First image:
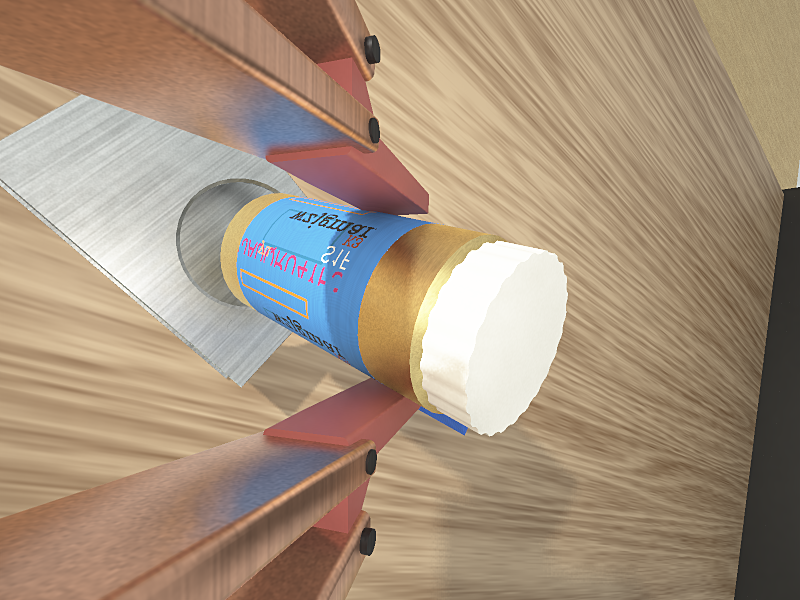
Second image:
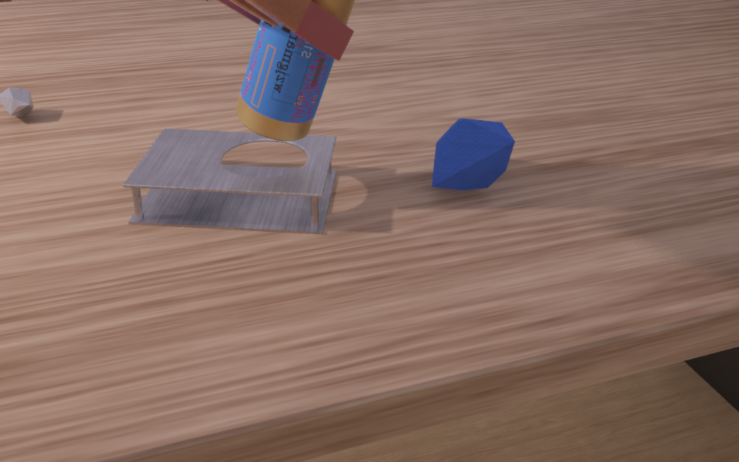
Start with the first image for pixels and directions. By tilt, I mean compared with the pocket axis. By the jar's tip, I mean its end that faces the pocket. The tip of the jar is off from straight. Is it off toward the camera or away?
toward
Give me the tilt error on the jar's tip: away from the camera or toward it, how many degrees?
Toward the camera, 6°
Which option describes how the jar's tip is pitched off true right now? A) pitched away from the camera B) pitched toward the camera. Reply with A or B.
B
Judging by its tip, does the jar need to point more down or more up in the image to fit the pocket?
down
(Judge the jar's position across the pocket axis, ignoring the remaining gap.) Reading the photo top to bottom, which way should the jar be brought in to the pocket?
Toward the top
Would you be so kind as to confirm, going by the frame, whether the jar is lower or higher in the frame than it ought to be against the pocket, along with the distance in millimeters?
Lower, 6 mm
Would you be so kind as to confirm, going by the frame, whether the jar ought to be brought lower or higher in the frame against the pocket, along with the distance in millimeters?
Higher, 6 mm
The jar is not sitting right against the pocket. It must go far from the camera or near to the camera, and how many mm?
Near to the camera, by 1 mm.
